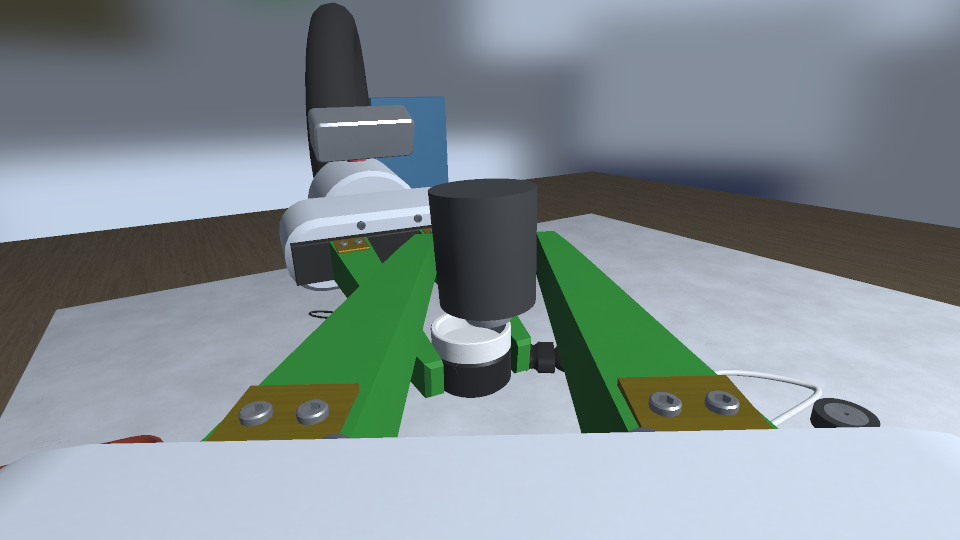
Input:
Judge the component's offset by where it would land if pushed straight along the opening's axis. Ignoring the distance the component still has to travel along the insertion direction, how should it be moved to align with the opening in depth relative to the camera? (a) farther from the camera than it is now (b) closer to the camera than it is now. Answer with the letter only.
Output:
a

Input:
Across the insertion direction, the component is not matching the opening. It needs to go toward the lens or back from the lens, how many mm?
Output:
Back from the lens, 2 mm.

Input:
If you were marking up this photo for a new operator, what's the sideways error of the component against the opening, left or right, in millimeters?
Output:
Right, 7 mm

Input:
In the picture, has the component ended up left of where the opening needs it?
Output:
No
